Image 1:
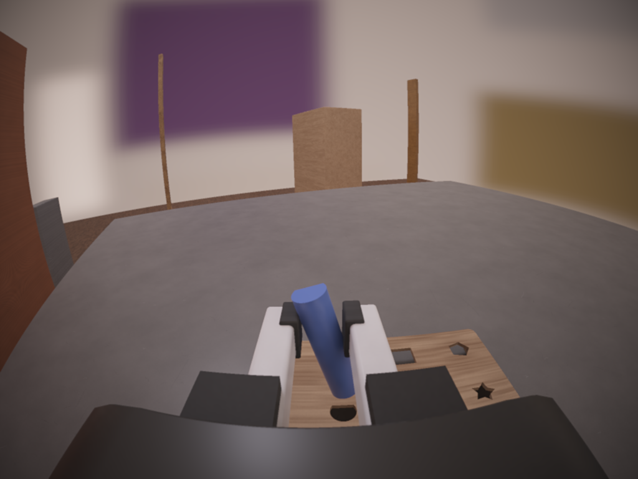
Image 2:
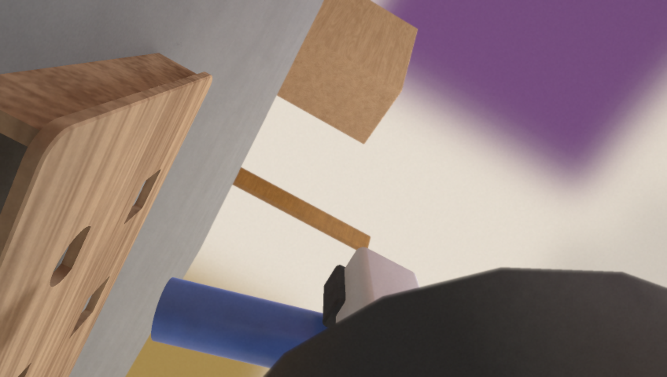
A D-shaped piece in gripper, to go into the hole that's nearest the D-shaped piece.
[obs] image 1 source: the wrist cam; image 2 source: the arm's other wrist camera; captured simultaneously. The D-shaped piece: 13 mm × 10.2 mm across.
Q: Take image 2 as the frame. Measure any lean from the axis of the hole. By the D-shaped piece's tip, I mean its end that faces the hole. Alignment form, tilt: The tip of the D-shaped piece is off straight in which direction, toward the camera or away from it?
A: The tip is off straight by 10° away from the camera.
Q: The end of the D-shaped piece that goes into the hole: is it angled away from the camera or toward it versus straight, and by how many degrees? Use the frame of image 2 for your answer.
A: Away from the camera, 10°
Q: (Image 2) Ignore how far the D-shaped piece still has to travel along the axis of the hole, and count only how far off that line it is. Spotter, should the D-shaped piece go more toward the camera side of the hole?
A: No
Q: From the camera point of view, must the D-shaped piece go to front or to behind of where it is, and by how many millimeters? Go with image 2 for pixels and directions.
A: To behind, 1.9 mm
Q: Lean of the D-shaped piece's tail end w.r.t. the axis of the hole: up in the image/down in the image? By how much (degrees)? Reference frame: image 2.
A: up, 12°
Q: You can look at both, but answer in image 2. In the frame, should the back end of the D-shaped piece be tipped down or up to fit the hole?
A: down
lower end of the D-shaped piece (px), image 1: (345, 387)
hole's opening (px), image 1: (343, 411)
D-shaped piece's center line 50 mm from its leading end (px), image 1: (311, 299)
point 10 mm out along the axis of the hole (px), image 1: (343, 399)
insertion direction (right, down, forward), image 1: [0.02, 0.94, 0.33]
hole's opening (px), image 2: (71, 256)
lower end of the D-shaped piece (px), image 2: (163, 308)
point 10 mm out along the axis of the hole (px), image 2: (117, 278)
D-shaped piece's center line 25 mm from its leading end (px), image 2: (283, 337)
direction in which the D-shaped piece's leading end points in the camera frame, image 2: [-0.97, -0.24, -0.04]
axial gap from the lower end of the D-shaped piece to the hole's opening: 21.2 mm
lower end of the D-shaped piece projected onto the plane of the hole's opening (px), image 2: (65, 261)
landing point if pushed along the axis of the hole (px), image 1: (343, 414)
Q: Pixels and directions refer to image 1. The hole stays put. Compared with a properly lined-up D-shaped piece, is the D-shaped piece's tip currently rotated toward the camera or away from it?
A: The tip is rotated 3° away from the camera.
